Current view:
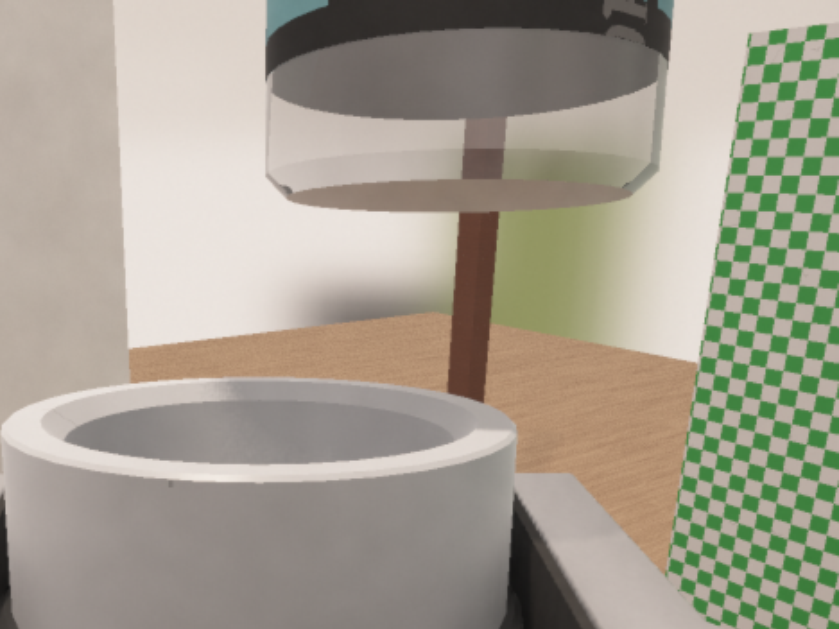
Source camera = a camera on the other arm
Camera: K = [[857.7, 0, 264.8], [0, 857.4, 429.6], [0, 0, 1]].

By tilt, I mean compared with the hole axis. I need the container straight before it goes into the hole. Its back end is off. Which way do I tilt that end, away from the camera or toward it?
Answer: Toward the camera.
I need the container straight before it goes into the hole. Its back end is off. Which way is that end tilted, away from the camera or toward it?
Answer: Away from the camera.
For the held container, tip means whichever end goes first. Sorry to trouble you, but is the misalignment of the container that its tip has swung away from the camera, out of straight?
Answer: No
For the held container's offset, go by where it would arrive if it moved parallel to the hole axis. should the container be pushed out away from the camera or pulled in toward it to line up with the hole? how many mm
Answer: pulled in toward the camera, 5.6 mm
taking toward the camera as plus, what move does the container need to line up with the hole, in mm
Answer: +5.6 mm
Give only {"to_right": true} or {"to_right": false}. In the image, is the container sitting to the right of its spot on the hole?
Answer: {"to_right": true}
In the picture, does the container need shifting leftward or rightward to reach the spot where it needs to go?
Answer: It needs shifting leftward.
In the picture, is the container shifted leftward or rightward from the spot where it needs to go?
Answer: It's shifted rightward.
